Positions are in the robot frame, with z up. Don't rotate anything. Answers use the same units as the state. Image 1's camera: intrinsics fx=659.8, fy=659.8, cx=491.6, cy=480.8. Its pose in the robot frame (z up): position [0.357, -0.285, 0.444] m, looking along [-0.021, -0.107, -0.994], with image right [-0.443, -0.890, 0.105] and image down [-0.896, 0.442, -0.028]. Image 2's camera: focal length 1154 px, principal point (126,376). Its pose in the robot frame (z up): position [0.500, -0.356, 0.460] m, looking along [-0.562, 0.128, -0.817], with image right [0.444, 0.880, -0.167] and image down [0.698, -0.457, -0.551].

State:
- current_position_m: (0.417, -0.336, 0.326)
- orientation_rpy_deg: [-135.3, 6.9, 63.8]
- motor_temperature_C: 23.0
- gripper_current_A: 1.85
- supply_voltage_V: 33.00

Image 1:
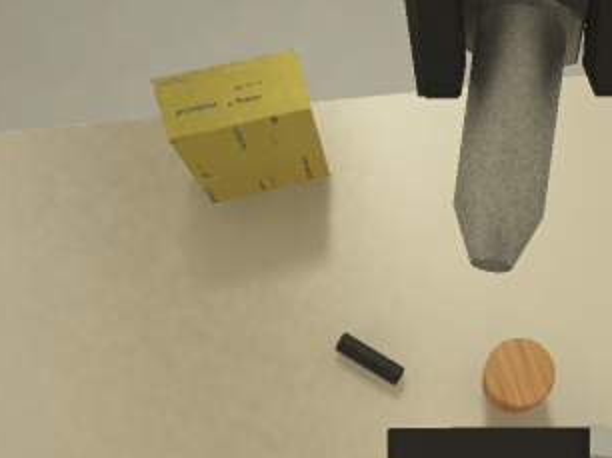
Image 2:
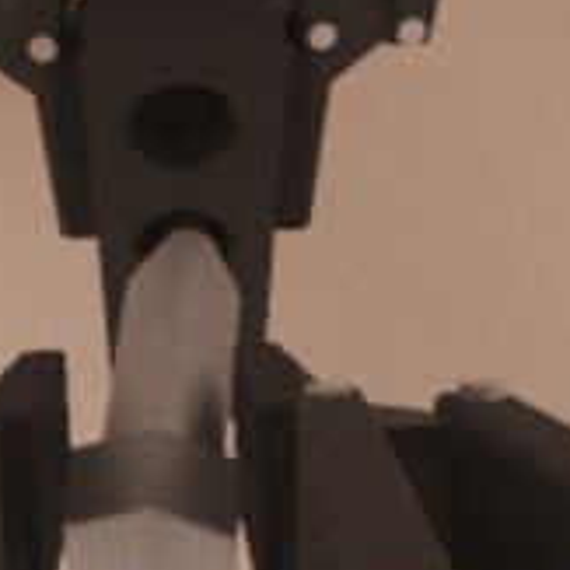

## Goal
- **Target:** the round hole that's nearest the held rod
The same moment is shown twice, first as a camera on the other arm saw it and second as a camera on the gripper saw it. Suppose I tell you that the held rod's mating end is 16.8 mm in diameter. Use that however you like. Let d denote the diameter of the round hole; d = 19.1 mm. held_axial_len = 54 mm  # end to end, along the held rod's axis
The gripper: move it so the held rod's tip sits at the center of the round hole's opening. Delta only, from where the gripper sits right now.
(-0.027, 0.013, -0.005)
